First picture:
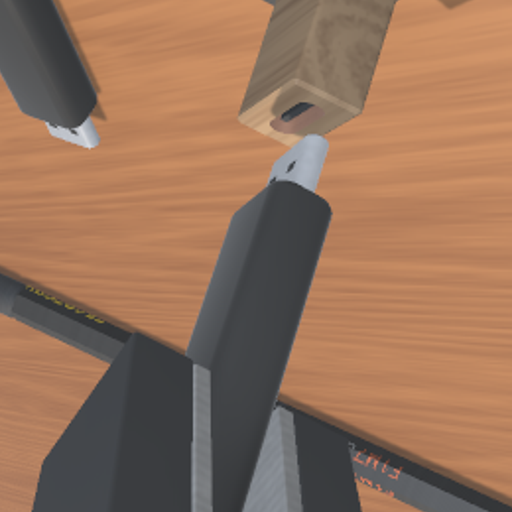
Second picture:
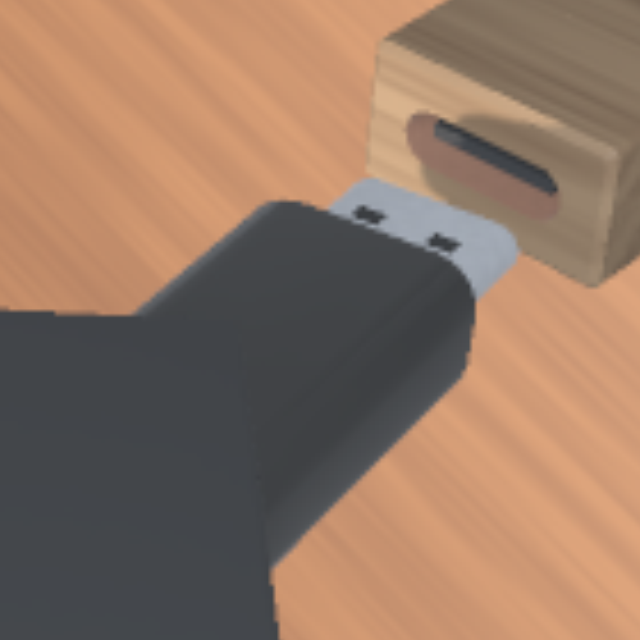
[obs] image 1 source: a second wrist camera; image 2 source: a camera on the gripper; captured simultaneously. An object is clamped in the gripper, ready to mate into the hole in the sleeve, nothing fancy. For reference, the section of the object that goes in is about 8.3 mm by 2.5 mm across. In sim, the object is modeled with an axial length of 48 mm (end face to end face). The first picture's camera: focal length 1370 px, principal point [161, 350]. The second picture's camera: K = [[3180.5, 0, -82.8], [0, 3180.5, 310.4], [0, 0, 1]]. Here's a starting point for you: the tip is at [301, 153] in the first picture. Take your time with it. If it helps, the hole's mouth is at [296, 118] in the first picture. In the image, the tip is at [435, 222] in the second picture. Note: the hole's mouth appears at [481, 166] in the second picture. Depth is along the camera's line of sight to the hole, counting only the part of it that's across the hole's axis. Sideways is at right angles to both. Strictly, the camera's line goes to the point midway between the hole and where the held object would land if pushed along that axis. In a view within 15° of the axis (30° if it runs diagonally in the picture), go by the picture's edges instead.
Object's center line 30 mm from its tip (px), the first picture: [213, 424]
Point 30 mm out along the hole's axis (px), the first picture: [204, 406]
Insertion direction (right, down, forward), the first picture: [0.30, -0.92, 0.24]
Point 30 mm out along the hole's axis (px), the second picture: [21, 467]
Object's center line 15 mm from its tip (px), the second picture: [272, 372]
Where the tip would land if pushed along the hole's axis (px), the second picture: [477, 194]
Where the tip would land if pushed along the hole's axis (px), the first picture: [310, 125]
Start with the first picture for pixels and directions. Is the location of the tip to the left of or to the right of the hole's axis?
Right
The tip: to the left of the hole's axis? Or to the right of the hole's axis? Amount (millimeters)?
Right, 1.5 mm
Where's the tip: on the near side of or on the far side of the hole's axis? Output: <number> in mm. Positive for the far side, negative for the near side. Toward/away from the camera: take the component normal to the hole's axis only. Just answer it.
0.6
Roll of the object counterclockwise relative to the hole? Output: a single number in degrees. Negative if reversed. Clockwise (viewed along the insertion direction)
0
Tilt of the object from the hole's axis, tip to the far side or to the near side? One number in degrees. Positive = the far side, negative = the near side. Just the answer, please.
11
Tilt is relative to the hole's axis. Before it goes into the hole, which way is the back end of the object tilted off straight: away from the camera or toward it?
The back end is tilted 11° toward the camera.
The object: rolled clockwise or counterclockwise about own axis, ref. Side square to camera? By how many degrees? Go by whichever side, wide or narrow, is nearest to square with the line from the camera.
Clockwise, 21°
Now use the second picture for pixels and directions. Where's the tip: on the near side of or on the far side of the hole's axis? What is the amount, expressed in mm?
Far side, 1.3 mm
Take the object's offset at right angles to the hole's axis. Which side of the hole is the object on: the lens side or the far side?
the far side
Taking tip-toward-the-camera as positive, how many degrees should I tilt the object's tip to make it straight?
10 degrees
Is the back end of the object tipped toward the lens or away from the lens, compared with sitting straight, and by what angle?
Toward the lens, 10°
